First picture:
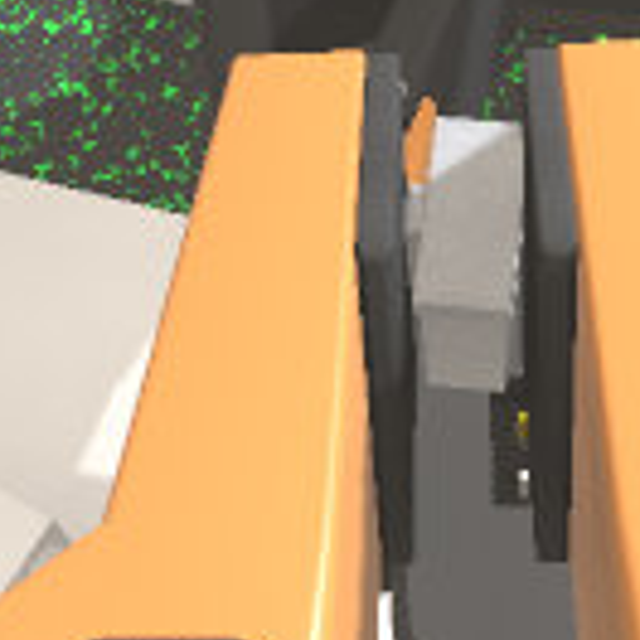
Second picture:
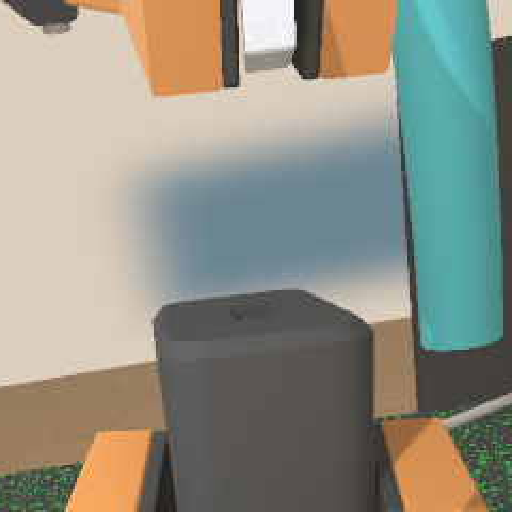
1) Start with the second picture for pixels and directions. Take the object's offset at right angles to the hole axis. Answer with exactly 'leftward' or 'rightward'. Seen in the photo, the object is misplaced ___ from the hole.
rightward
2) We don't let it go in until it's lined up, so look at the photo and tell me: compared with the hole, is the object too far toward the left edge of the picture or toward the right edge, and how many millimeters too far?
Toward the right edge, 3.8 mm
